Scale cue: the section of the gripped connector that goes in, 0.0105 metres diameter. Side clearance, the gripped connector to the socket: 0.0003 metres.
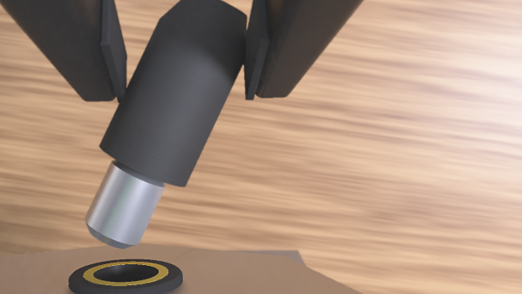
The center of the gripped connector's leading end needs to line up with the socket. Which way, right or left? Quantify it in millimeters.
right, 3 mm

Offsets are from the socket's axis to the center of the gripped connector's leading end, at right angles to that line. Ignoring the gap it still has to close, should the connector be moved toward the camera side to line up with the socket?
Yes

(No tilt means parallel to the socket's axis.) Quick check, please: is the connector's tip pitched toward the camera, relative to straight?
No

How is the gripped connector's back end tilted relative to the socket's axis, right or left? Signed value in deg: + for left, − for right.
-26

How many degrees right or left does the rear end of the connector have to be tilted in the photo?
26° left.

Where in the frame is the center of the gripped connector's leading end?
(108, 238)

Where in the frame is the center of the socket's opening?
(126, 272)

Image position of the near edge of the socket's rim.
(126, 282)

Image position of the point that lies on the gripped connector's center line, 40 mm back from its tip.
(206, 30)

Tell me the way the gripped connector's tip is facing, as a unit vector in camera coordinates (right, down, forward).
[-0.43, 0.90, -0.02]

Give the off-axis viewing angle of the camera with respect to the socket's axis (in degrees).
75°

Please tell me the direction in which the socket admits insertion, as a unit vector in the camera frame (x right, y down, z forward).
[0.02, 1.00, -0.03]

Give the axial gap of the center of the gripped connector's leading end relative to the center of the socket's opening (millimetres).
6 mm

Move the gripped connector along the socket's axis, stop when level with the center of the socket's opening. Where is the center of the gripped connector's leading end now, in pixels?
(108, 270)

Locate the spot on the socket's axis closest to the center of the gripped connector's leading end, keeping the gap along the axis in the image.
(125, 240)
